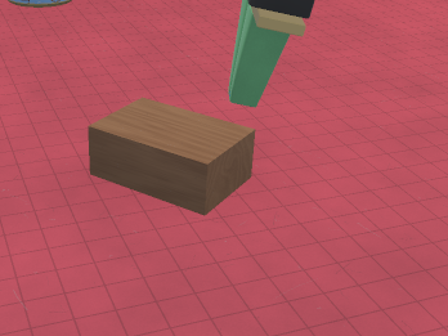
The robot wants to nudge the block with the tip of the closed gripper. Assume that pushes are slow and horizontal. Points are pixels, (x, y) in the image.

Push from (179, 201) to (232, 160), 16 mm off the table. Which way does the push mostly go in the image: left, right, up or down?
right

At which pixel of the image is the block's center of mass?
(171, 152)

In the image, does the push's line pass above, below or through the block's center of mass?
Below it

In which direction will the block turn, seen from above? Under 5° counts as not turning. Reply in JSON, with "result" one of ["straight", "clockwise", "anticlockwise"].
{"result": "anticlockwise"}
